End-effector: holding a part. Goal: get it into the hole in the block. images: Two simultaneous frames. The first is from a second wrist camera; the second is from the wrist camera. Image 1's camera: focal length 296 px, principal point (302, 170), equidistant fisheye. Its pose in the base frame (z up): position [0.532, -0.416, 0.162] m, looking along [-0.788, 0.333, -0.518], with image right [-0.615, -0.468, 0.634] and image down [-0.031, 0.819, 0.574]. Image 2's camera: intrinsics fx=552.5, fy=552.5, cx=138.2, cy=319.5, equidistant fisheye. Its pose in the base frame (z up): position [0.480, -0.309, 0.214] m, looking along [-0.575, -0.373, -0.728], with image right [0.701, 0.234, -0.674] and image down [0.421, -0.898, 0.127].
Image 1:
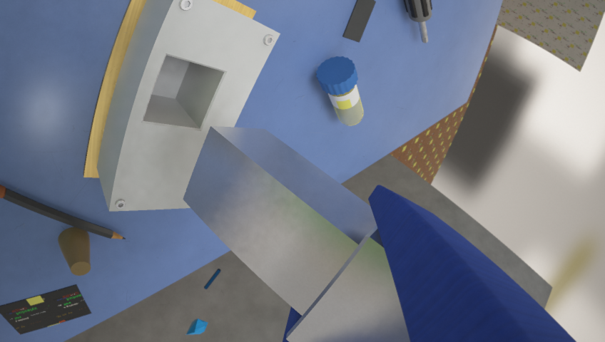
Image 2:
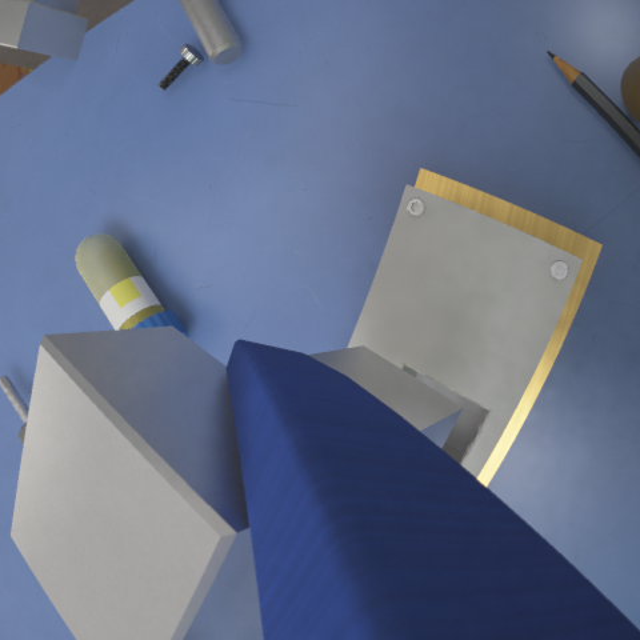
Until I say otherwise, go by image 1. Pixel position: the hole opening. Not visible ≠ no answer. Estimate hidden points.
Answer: (184, 95)

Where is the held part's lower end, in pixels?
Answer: (223, 160)

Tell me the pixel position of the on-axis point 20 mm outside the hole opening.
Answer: (201, 114)

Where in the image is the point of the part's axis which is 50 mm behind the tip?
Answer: (320, 243)

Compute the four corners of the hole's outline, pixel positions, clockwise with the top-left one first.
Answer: (166, 55), (225, 72), (200, 129), (143, 121)

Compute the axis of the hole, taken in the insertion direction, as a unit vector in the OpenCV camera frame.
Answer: [-0.63, -0.57, 0.52]

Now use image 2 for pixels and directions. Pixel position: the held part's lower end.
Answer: (388, 427)

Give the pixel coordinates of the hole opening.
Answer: (425, 431)

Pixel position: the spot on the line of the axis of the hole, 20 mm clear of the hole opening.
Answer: (408, 452)

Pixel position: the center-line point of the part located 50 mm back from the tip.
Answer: (263, 478)

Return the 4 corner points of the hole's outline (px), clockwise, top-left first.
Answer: (403, 365), (489, 411), (443, 493), (364, 447)

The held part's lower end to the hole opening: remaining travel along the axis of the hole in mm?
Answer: 36.9 mm

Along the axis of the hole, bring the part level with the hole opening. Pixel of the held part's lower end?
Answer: (422, 392)

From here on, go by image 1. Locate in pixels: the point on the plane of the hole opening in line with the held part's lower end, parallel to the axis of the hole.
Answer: (188, 118)

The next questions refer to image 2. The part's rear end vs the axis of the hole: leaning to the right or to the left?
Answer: left

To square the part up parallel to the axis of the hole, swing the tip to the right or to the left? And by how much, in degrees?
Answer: left, 11°

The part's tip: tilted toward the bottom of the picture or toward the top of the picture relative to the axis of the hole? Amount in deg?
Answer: down, 3°

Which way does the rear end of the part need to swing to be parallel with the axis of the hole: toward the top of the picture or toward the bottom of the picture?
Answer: down

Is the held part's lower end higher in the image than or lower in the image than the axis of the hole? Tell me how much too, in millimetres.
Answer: higher, 12.2 mm

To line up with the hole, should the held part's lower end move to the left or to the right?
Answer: right
